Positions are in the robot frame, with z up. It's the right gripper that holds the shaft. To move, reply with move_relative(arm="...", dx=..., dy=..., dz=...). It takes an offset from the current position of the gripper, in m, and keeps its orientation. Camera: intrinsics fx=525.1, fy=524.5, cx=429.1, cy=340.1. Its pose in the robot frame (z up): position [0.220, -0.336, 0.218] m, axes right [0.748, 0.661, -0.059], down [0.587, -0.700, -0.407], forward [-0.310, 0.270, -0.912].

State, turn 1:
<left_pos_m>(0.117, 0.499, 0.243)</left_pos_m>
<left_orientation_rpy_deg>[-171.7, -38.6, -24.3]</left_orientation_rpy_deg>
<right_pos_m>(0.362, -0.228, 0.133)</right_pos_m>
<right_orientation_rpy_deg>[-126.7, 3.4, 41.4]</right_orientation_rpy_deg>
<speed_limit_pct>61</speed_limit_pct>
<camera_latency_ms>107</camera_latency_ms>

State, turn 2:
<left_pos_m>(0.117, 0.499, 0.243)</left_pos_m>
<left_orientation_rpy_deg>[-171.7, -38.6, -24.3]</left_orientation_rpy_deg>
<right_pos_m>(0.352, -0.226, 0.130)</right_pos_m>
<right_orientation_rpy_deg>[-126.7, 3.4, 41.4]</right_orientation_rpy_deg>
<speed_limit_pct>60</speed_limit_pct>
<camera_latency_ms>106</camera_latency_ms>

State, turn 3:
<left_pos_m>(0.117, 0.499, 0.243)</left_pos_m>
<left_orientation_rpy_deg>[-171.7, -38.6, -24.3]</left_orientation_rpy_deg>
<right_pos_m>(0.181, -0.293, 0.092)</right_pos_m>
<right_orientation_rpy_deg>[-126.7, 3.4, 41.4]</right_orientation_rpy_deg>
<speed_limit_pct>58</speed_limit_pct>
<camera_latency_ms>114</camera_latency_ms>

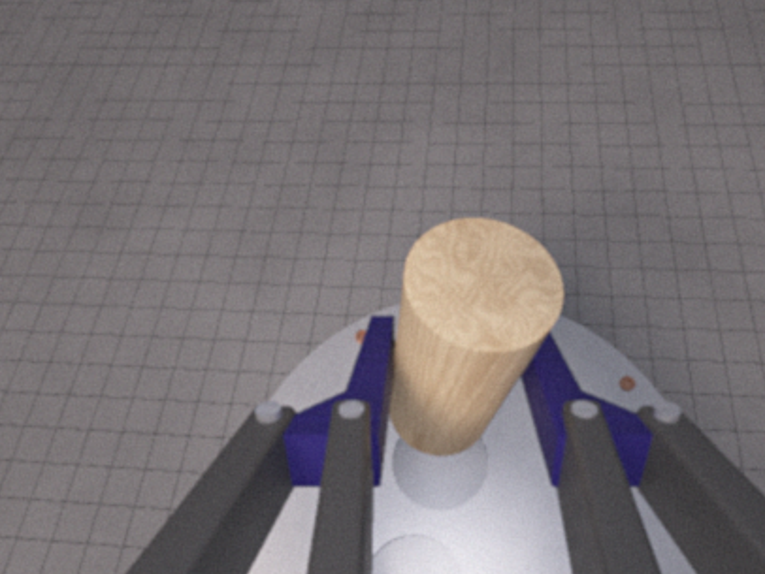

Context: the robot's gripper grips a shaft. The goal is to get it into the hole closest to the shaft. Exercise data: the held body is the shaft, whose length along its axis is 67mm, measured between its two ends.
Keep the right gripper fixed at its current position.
move_relative(arm="right", dx=0.000, dy=0.000, dz=0.000)
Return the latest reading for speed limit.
58%
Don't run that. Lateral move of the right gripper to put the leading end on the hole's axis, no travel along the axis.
move_relative(arm="right", dx=0.005, dy=-0.008, dz=0.000)
